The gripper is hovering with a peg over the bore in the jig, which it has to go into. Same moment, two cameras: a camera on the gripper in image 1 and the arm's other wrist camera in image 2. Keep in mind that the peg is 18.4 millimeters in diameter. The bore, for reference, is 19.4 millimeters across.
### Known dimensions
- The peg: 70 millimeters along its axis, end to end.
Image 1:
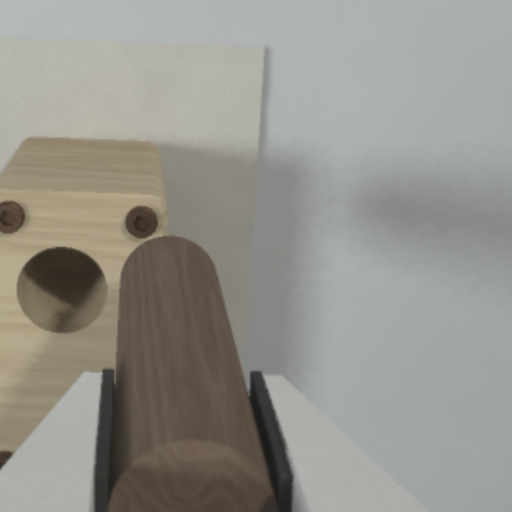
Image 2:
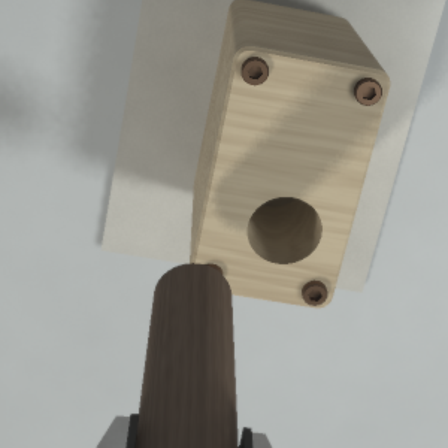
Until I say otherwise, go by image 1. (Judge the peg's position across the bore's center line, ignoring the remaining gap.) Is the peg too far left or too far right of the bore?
right

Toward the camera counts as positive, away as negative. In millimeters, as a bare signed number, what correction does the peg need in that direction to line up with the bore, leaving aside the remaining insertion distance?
-11

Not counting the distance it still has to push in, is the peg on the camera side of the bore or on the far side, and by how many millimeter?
On the camera side, 11 mm.
